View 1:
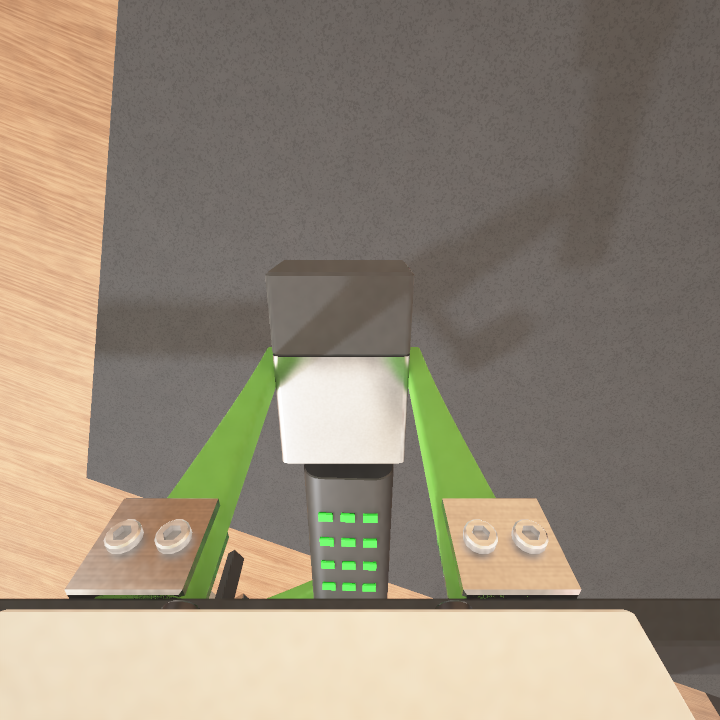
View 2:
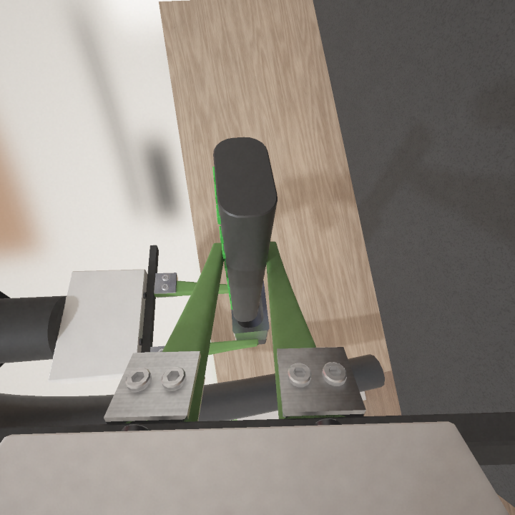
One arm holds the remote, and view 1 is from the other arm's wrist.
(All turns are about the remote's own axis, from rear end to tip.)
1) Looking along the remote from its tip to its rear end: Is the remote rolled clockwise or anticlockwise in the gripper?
Clockwise
